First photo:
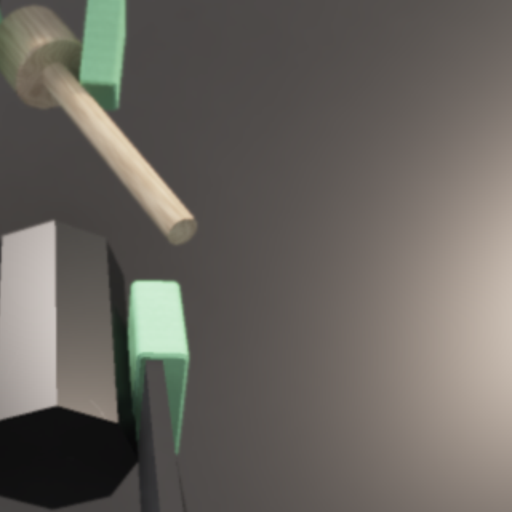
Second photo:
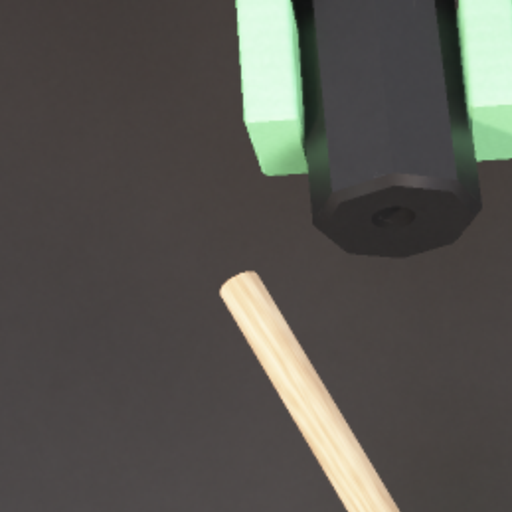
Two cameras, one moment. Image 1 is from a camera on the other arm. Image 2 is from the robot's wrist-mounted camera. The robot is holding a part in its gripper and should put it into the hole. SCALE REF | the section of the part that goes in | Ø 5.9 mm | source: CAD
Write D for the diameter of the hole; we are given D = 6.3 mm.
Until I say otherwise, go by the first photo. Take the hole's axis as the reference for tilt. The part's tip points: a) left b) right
b
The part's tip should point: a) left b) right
a
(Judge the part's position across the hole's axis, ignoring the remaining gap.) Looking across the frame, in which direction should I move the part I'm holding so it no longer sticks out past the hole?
To the left.
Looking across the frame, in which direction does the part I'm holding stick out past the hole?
To the right.
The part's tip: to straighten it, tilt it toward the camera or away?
Toward, by 3°.
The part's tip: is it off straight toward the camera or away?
Away, by 3°.
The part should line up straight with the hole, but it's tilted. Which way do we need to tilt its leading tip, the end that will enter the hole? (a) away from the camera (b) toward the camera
b
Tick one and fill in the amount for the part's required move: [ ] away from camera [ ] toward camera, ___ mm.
Toward camera, 2.4 mm
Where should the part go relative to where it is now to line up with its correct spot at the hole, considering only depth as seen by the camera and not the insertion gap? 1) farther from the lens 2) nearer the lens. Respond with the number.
2
